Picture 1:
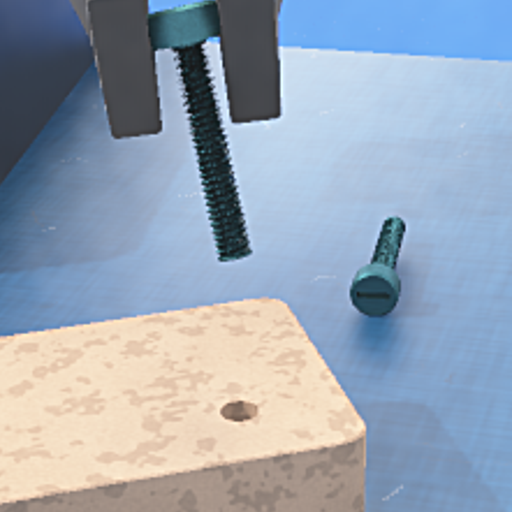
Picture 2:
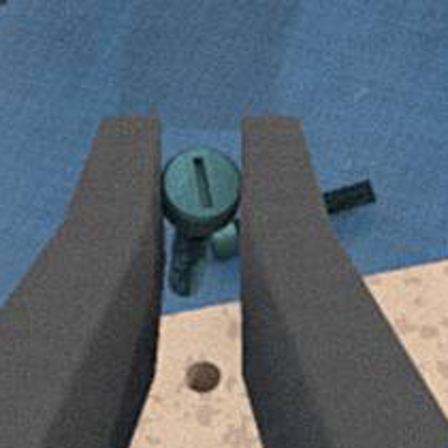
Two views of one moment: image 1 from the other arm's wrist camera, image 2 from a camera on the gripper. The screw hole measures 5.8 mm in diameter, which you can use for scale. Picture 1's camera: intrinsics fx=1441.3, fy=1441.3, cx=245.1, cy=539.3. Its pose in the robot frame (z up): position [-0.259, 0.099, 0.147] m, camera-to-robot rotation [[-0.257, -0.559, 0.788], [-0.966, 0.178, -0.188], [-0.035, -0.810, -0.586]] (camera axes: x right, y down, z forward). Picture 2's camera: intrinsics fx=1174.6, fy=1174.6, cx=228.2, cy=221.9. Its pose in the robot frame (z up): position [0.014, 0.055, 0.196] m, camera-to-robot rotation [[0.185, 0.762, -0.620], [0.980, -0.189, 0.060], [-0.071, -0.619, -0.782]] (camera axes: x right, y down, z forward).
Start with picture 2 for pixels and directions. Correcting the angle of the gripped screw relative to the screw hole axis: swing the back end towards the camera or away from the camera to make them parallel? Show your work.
Leading end at [184, 282]
30 mm back along its center line: [200, 192]
If it were straight, that would be at [159, 136]
The difference has a component of 53.9 px towards the camera
At about 6.36 px/mm, that's 53.9 / 6.36 = 8.5 mm
Its back end leans asin(8.5 / 30) = 16° that way, so its leading end points away from the camera
=> Away
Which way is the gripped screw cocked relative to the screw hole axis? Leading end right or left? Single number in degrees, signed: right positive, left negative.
-7
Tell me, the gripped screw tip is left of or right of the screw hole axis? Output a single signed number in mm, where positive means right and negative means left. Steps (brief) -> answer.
Leading end at [184, 282], screw hole at [202, 376]
Gap along the axis ≈ 24.7 mm
Pushed straight in, it lands at [200, 373]
Its miss has a component of 1.6 px left
Scale that way ≈ 6.43 px/mm
Offset = 1.6 / 6.43 = 0.2 mm
=> -0.2
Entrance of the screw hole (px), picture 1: [239, 411]
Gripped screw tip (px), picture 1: [235, 257]
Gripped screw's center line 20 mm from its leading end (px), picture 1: [202, 107]
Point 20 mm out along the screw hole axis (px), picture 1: [233, 286]
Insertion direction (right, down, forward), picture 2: [0.07, 0.62, 0.78]
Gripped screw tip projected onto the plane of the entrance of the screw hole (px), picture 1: [242, 412]
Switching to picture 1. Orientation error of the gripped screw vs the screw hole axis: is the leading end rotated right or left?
Right
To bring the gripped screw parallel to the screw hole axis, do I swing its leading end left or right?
Left
